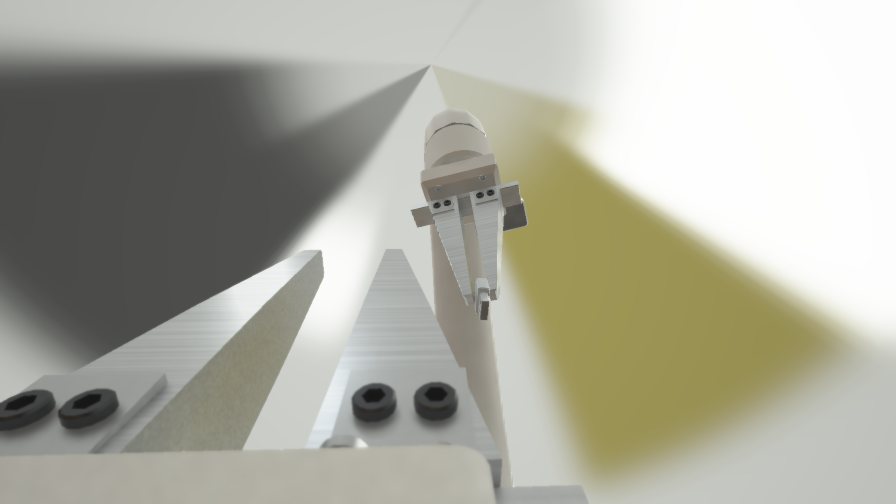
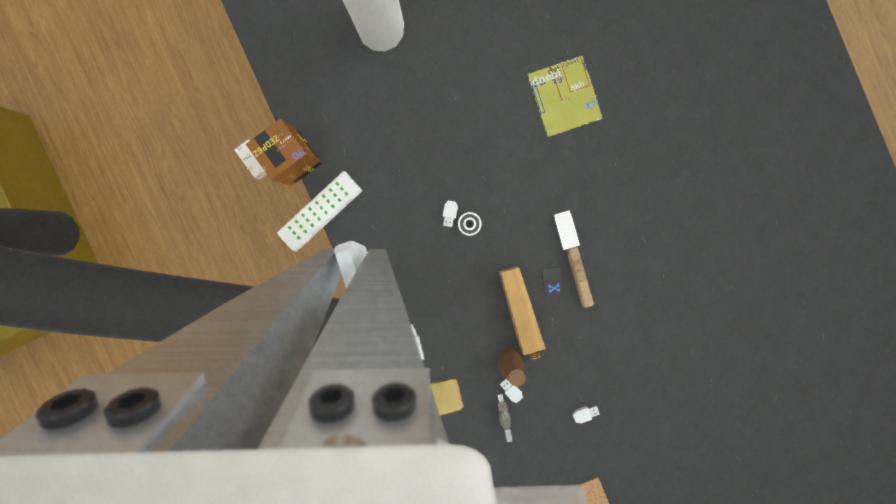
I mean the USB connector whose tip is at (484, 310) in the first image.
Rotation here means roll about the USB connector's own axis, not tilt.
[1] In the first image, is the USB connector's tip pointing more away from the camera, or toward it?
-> Toward

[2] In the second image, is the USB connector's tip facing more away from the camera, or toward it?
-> Away

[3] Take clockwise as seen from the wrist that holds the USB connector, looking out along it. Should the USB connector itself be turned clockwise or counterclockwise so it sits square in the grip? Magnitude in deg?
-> 18° clockwise
